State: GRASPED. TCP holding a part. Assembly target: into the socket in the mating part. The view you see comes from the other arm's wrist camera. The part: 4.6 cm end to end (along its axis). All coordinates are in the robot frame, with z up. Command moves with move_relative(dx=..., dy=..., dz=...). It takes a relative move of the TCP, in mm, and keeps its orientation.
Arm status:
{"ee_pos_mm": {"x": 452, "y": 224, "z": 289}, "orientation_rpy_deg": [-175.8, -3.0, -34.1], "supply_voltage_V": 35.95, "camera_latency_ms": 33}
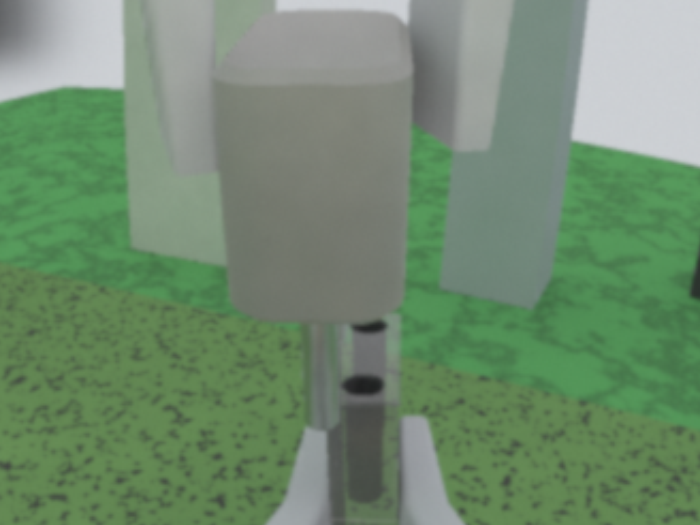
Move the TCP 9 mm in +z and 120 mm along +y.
move_relative(dx=0, dy=120, dz=9)
